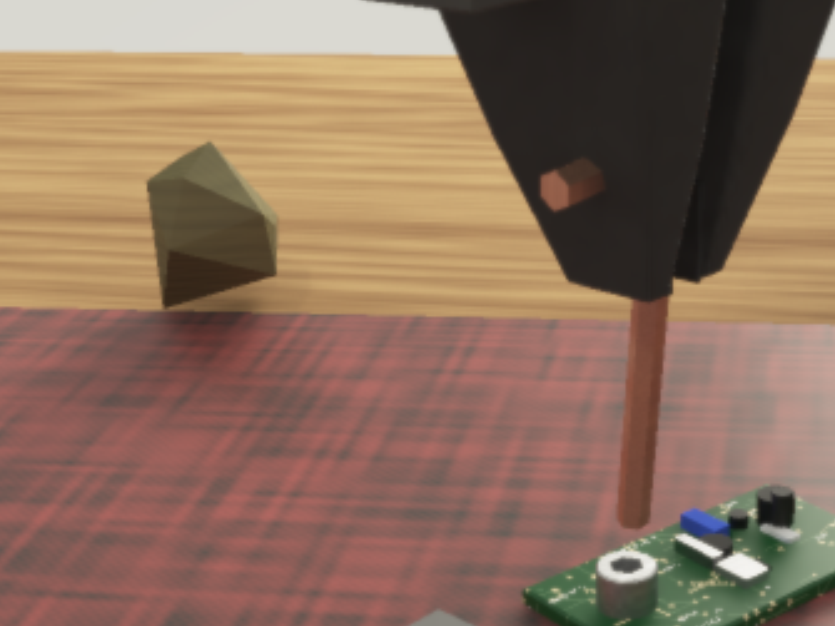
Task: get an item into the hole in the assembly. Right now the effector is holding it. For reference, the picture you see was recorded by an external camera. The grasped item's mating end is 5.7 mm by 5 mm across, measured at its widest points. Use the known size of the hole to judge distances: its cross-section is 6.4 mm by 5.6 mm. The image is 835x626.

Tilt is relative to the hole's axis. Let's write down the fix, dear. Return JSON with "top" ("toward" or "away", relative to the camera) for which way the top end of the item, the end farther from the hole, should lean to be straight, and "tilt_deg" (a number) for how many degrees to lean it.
{"top": "away", "tilt_deg": 8}
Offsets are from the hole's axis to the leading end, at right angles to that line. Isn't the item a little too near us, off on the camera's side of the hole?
Yes
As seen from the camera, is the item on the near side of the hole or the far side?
near
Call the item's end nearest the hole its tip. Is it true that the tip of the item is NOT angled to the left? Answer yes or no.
no
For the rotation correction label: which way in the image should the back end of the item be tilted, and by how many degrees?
Left, 4°
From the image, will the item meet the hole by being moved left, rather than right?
Yes
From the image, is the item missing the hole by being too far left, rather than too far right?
No
